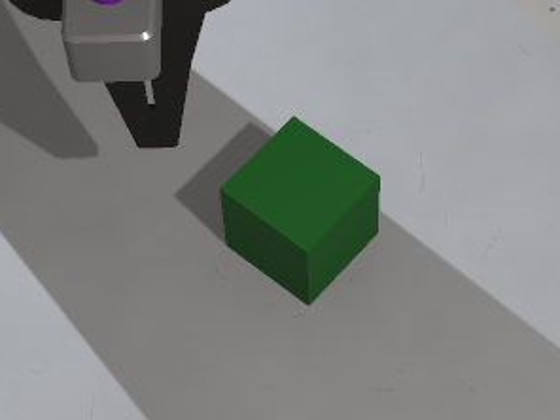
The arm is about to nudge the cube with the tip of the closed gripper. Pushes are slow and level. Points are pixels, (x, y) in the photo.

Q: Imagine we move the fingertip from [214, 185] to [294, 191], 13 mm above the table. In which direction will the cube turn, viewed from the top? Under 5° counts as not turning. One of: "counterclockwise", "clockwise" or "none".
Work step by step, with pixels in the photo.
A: In the photo, it goes mostly right.
The center of mass is at [301, 211]. Projected to the push's height, it's at [301, 225].
The push's line passes above the center of mass.
Pushing right, above the center of mass, turns it clockwise.
Answer: clockwise
